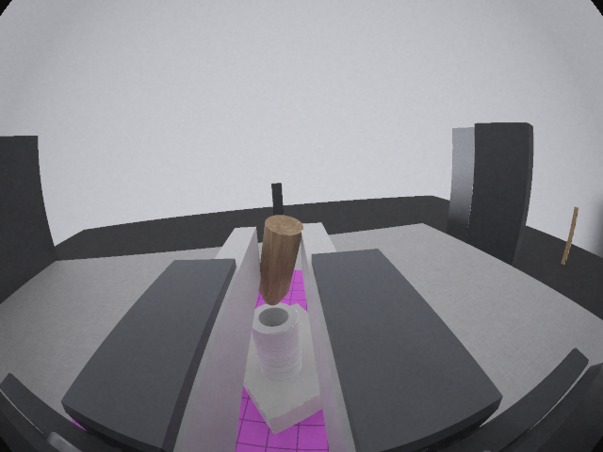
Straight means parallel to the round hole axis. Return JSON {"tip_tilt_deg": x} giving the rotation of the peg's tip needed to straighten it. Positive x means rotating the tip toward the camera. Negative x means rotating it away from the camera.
{"tip_tilt_deg": 15}
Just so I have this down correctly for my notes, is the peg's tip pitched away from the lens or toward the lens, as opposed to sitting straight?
Away
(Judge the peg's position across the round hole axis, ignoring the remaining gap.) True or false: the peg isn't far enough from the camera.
False
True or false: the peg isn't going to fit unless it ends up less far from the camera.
True
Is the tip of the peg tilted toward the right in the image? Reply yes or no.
no
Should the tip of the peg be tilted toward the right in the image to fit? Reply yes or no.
yes
